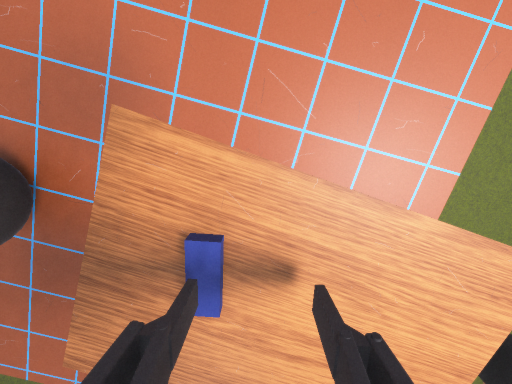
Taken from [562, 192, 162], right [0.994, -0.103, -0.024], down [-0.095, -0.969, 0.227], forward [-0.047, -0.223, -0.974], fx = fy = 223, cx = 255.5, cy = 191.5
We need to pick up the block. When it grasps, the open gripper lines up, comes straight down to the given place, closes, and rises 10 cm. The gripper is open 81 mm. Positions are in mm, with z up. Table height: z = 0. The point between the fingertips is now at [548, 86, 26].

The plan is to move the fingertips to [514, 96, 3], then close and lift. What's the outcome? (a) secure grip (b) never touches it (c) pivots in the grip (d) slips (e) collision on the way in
a
